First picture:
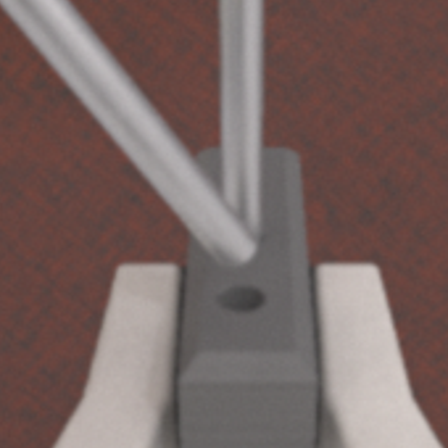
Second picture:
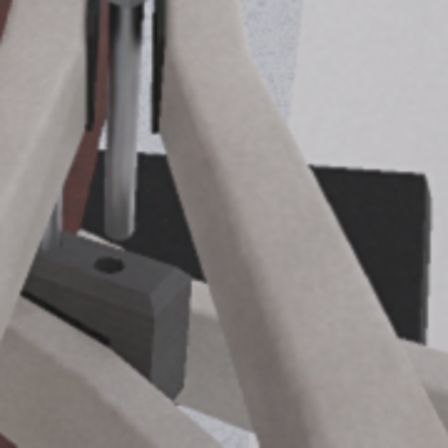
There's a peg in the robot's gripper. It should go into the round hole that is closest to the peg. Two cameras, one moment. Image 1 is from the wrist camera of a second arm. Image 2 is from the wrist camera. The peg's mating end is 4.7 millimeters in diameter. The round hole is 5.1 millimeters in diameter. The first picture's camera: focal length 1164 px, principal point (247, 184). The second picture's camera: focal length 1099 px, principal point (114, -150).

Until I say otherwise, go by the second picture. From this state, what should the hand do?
Swing the peg's tail end 31.9° away from the camera, pivoting on its tip. Shift the peg 1 mm left and 1 mm away from the camera. Then slide it straight in.
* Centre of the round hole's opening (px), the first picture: (241, 297)
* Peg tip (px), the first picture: (238, 252)
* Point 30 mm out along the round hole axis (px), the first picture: (240, 39)
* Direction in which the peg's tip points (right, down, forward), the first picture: [0.48, 0.63, 0.61]
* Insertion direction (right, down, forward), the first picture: [0.00, 0.87, 0.49]
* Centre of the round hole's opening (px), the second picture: (108, 264)
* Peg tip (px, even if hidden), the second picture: (118, 228)
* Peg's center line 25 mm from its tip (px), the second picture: (121, 137)
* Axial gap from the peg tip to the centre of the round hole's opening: 7 mm
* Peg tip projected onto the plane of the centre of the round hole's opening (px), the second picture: (116, 267)
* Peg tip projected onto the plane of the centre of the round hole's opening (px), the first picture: (239, 305)
